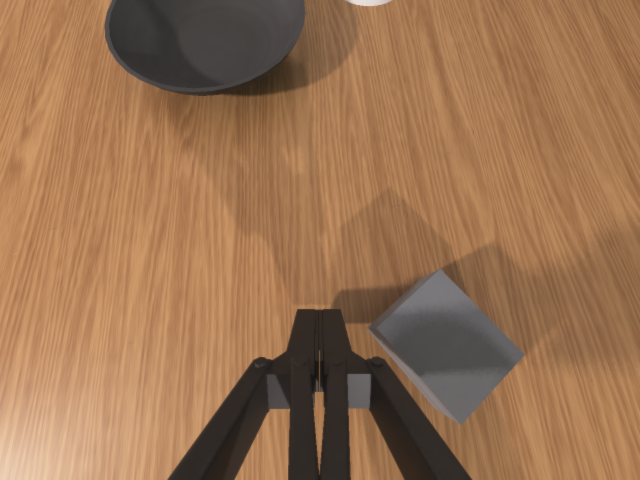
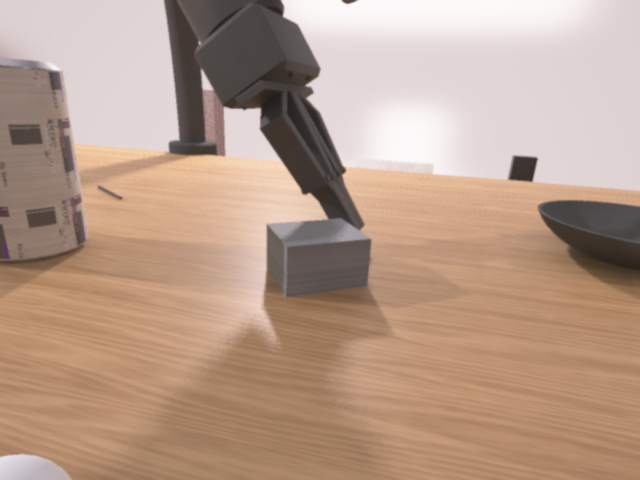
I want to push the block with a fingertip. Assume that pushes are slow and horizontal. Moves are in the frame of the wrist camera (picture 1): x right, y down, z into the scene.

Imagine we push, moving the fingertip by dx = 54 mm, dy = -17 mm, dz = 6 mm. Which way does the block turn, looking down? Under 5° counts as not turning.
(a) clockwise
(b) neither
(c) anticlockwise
a

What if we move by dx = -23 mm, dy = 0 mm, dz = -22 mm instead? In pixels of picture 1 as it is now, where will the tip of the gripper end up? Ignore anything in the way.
[269, 335]

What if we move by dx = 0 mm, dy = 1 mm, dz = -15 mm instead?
[318, 333]
